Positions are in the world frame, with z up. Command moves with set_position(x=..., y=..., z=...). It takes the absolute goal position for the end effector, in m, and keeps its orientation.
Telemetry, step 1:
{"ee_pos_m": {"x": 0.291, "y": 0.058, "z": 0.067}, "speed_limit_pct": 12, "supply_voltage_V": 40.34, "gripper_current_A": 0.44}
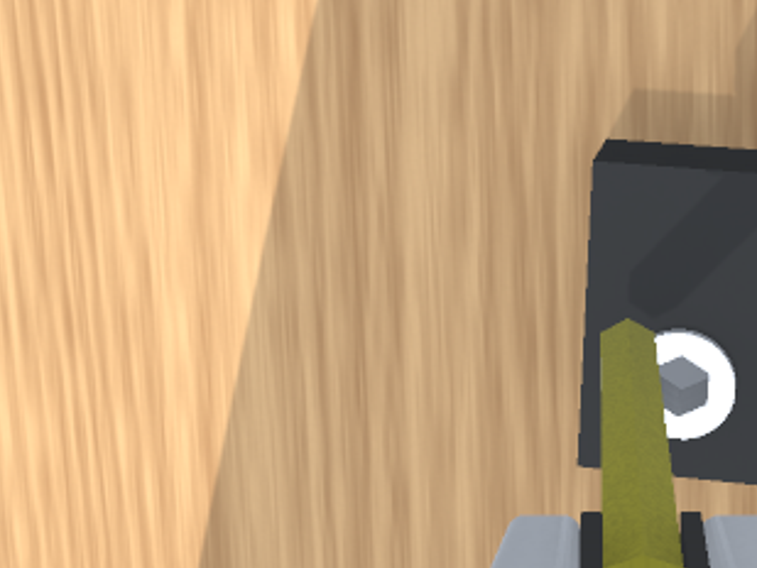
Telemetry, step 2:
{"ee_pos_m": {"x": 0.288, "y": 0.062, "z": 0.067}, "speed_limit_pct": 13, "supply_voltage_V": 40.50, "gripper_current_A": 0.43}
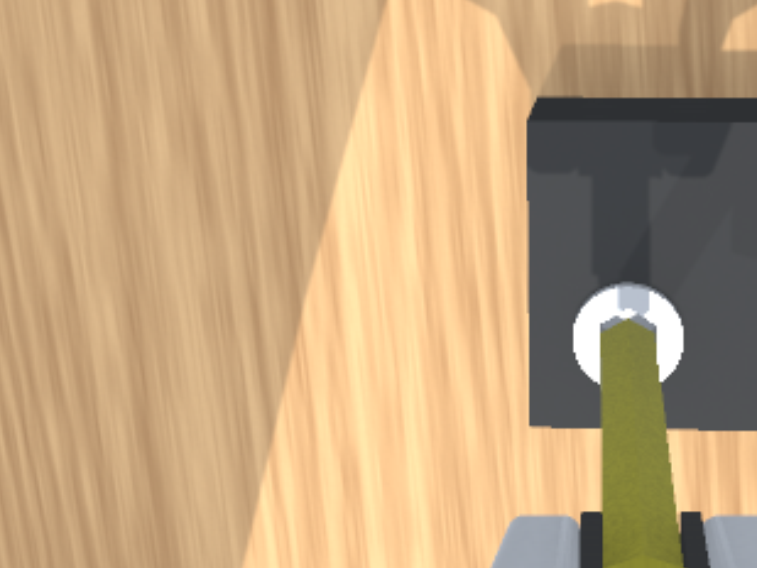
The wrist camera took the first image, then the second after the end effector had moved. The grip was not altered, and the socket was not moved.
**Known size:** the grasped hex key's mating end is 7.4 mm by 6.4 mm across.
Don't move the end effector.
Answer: set_position(x=0.288, y=0.062, z=0.067)

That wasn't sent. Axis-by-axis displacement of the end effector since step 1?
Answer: {"x": -0.003, "y": 0.004, "z": 0.000}
